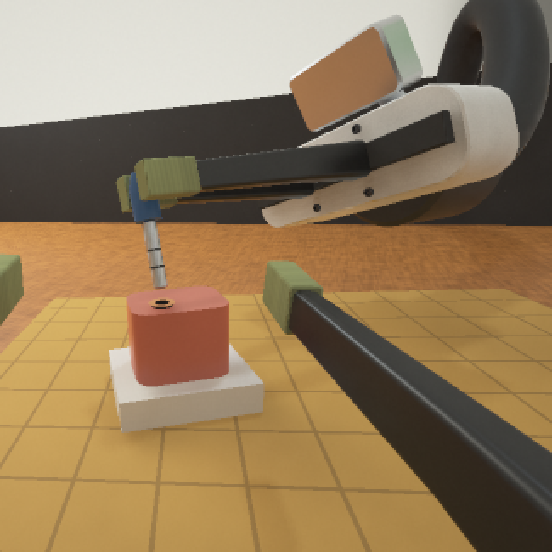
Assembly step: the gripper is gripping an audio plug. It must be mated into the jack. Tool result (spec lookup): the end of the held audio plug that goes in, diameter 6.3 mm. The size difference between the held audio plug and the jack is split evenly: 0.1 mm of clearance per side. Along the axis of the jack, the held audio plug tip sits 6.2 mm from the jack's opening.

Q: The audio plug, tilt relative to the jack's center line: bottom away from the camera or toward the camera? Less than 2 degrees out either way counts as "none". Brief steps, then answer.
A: If it were straight, the audio plug would be seen about 73° from end-on
It's seen about 89° from end-on
Its tail end leans 89 - 73 = 16° away from the camera, so its bottom points toward the camera
Answer: toward
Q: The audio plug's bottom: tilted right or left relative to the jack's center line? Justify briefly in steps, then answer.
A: Bottom at (161, 288)
30 mm back along its center line: (148, 220)
If it were straight, that would be at (157, 219)
The difference has a component of 9.5 px left
At about 2.36 px/mm, that's 9.5 / 2.36 = 4.0 mm
Its tail end leans asin(4.0 / 30) = 8° that way, so its bottom points right
Answer: right
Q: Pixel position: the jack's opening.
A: (162, 302)
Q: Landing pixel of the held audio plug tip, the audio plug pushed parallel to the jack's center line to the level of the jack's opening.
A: (161, 302)
